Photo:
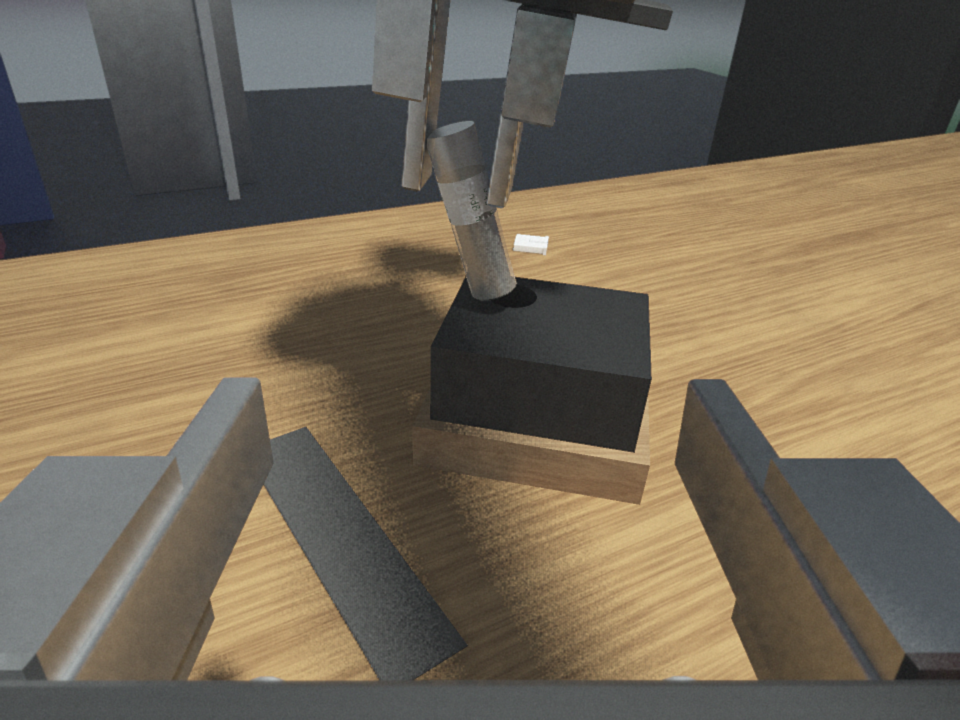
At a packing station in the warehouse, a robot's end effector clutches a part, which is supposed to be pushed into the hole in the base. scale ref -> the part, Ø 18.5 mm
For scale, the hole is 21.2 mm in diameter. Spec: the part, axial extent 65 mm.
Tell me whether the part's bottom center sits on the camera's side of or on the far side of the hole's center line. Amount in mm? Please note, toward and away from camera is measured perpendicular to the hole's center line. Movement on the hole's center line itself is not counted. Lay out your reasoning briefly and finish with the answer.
Bottom at (494, 290), hole at (511, 295)
Gap along the axis ≈ 7.1 mm
Pushed straight in, it lands at (493, 306)
Its miss has a component of 11.7 px towards the camera
Scale that way ≈ 1.15 px/mm
Offset = 11.7 / 1.15 = 10.2 mm
Final answer: 10.2 mm to the camera's side
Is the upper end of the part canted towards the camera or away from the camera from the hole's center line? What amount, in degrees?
2 deg away
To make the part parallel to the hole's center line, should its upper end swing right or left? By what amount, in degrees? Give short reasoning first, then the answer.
Bottom at (494, 290)
50 mm back along its center line: (460, 170)
If it were straight, that would be at (502, 167)
The difference has a component of 42.1 px left
At about 2.75 px/mm, that's 42.1 / 2.75 = 15.3 mm
Its upper end leans asin(15.3 / 50) = 18° that way, so its bottom points right
Final answer: 18 deg right
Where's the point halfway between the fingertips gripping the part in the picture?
(457, 191)
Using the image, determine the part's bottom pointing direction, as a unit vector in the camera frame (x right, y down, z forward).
[0.26, 0.83, 0.49]
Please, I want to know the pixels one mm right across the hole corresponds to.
2.4
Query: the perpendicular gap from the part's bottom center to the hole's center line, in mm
12.5
